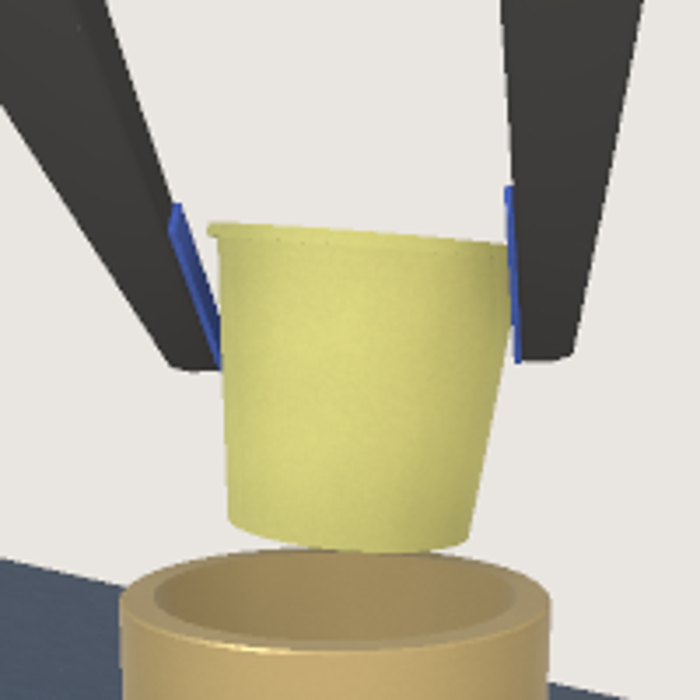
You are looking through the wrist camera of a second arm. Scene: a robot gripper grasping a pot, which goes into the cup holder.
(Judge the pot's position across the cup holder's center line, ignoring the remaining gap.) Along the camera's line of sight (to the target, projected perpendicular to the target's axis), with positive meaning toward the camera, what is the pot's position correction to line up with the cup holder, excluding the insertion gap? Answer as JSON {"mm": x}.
{"mm": 17}

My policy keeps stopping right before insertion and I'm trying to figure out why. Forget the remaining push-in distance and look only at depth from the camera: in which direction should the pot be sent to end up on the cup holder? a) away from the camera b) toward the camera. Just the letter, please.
b

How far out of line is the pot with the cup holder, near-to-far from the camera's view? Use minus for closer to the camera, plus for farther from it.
+17 mm

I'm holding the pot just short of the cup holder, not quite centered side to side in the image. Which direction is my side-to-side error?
Rightward.

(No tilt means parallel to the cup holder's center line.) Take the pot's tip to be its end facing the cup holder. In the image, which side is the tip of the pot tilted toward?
Left

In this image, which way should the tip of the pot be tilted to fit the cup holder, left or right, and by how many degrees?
Right, 4 degrees
